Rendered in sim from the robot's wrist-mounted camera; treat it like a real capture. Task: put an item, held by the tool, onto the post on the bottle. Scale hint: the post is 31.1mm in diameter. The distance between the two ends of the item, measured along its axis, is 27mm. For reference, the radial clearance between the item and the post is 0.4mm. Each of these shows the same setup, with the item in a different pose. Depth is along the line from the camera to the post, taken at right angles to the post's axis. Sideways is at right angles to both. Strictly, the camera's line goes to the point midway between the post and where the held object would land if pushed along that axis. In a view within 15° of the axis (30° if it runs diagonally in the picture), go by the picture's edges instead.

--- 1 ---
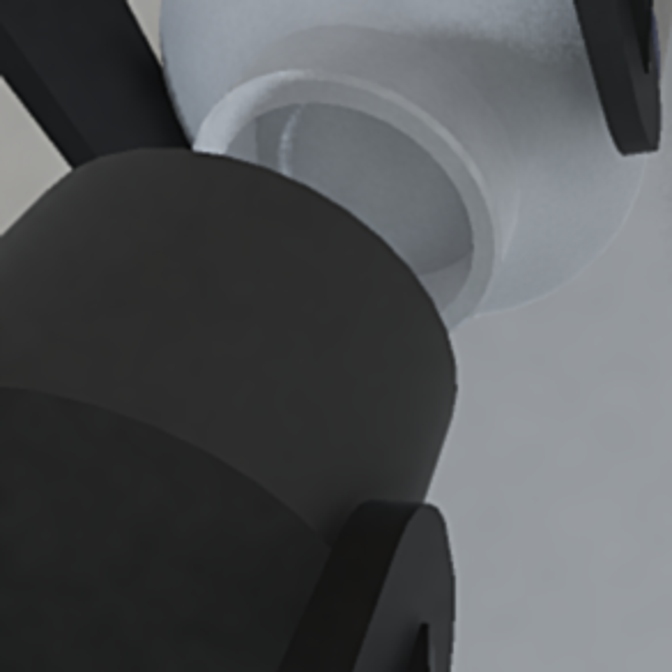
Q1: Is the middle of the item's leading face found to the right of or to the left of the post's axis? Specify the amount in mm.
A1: Left, 2 mm
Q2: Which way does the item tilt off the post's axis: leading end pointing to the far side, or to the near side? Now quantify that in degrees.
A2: 0°
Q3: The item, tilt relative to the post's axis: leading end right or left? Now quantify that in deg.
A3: 0°

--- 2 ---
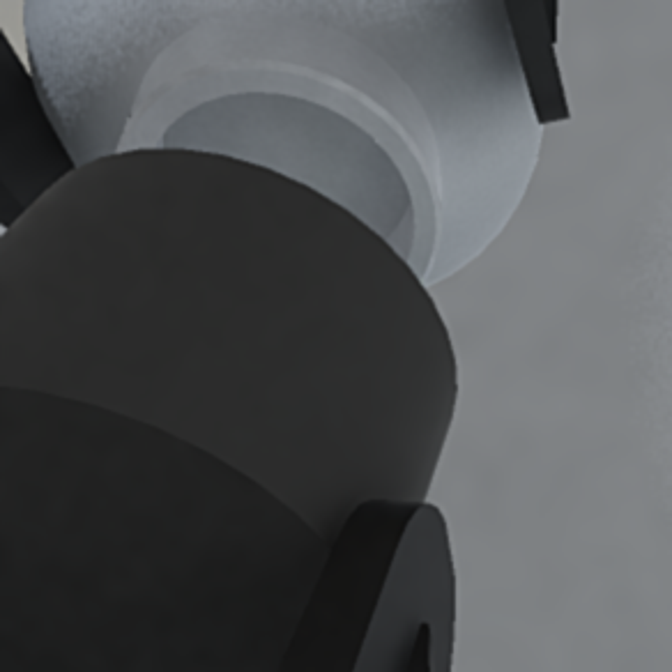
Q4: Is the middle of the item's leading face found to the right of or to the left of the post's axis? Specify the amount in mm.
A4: Left, 1 mm
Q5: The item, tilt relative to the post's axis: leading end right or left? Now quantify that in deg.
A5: Right, 13°
